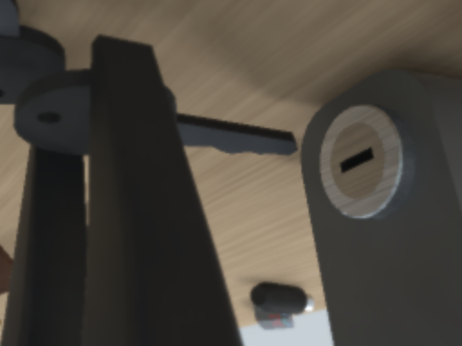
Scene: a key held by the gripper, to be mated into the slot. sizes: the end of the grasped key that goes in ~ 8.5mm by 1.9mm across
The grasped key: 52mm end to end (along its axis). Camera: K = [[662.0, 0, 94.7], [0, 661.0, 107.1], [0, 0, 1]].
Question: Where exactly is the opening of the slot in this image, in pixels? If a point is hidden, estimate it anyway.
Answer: [356, 160]
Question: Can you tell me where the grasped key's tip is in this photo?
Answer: [292, 148]
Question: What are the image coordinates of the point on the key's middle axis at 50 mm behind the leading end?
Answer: [28, 106]
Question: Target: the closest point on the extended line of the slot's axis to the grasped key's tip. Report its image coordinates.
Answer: [292, 154]
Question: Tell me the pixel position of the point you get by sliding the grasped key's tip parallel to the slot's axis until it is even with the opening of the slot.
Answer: [356, 154]
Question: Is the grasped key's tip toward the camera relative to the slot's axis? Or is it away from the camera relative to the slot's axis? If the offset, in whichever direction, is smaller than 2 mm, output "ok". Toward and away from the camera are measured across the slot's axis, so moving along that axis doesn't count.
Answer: ok
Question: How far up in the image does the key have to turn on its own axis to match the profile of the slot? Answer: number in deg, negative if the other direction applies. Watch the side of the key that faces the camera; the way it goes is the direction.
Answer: -1.5
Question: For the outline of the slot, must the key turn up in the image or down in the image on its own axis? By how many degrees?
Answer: down, 1.5°
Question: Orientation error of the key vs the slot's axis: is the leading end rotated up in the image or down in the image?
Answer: down
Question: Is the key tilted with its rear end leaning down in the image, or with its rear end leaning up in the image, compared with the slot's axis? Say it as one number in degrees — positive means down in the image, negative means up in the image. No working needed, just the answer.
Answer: -2.7
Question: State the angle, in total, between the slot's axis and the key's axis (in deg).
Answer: 2.7°
